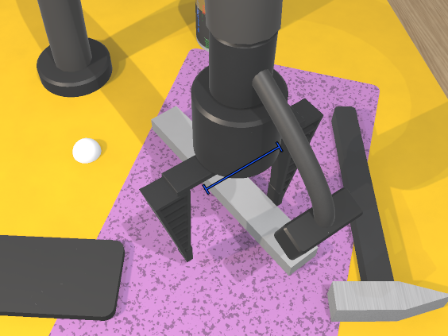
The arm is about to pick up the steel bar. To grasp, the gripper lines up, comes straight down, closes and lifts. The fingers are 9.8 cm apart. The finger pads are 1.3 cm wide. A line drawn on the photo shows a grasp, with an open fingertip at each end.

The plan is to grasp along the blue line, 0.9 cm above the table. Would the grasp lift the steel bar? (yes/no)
yes
